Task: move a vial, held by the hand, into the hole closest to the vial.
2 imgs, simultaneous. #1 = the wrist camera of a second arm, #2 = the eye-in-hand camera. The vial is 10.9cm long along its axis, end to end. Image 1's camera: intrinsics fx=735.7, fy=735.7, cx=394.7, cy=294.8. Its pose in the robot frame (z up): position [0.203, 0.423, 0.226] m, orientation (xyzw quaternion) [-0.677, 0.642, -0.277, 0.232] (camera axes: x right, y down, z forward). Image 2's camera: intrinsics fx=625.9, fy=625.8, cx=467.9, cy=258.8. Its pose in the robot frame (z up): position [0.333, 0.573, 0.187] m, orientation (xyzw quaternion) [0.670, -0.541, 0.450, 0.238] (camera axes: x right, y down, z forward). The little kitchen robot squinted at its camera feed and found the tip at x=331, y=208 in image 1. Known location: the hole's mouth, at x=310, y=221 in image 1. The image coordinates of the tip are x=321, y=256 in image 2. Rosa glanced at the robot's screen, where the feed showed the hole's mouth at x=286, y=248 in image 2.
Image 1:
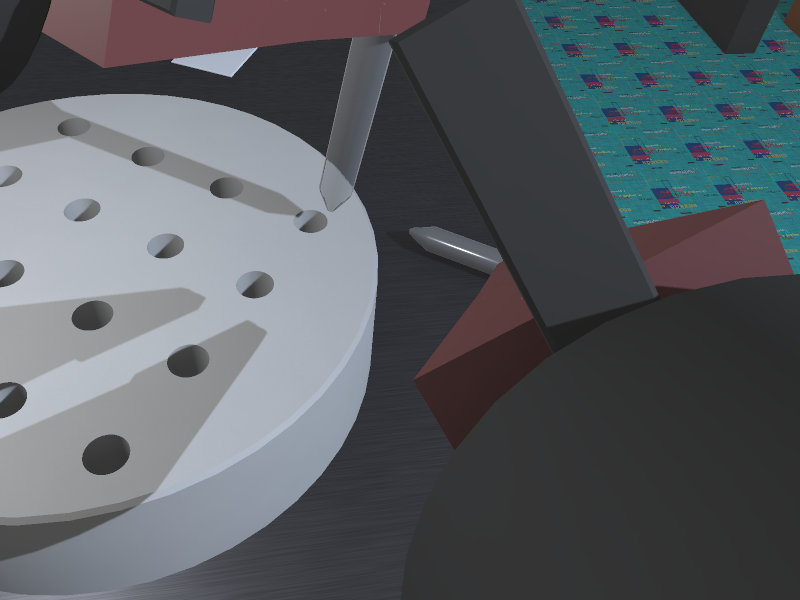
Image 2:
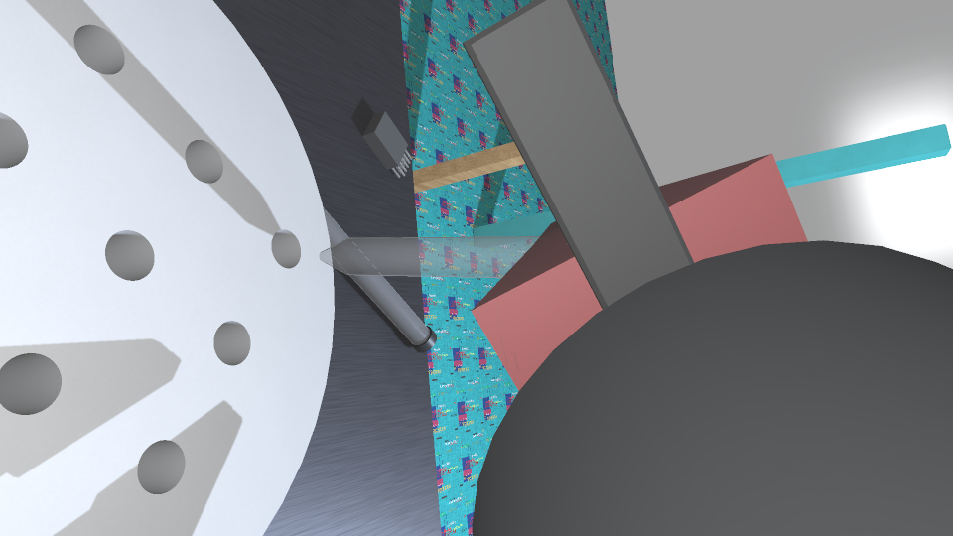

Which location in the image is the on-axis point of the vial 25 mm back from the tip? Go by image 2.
x=390, y=256
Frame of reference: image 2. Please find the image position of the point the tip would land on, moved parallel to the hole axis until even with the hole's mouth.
x=303, y=260
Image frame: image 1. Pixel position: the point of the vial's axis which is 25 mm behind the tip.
x=343, y=159
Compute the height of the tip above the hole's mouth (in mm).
8.1
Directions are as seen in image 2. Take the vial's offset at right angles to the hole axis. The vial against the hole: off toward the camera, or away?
away
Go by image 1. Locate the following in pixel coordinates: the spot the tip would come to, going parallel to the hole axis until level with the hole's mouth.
x=330, y=225
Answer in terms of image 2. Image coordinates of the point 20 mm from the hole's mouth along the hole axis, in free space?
x=334, y=237
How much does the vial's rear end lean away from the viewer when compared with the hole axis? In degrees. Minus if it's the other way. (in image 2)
+5
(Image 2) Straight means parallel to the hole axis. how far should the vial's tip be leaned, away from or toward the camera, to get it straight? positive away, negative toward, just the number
+5°
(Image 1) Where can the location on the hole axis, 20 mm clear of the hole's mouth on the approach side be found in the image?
x=310, y=178
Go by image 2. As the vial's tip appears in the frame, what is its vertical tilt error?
Tip tilted up
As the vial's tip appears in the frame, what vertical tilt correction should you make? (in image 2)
Tip tilted down
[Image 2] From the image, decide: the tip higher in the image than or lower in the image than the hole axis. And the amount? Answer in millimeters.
4.8 mm lower
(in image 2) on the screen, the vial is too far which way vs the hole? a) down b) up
a
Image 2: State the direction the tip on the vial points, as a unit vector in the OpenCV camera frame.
[-0.92, -0.01, 0.39]
